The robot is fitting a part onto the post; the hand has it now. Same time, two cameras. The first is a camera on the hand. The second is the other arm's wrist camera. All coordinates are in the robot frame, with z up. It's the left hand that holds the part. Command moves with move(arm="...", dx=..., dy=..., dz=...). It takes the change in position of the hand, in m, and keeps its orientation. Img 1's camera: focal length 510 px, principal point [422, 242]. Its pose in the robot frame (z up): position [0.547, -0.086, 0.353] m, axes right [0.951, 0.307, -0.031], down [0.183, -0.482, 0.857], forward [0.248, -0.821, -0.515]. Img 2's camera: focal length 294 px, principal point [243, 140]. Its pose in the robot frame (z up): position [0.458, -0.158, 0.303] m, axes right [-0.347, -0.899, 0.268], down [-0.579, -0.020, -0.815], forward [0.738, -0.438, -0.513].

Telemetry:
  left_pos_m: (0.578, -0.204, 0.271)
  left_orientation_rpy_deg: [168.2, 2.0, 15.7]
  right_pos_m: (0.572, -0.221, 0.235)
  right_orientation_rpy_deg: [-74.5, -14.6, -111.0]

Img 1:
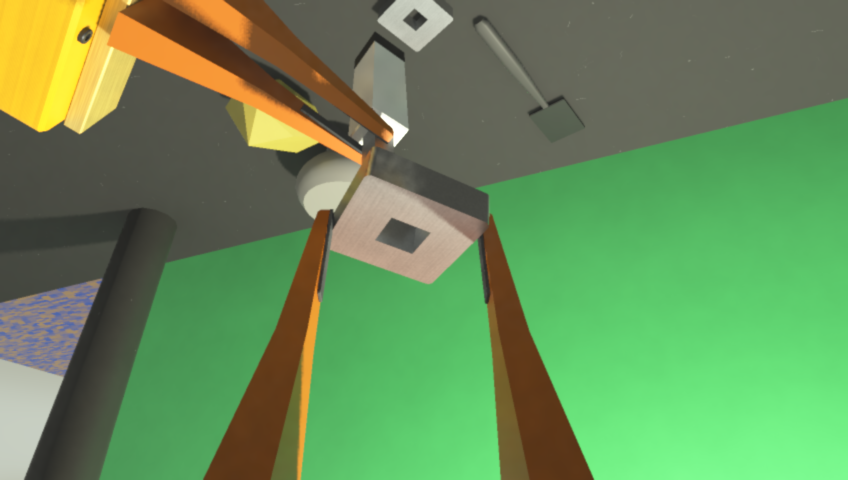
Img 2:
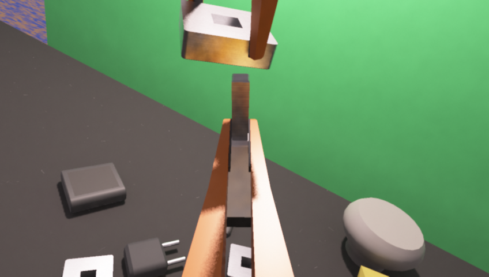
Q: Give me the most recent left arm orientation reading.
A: [168.2, 2.0, 15.7]

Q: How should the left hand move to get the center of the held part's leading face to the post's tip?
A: move(arm="left", dx=-0.007, dy=-0.009, dz=-0.010)
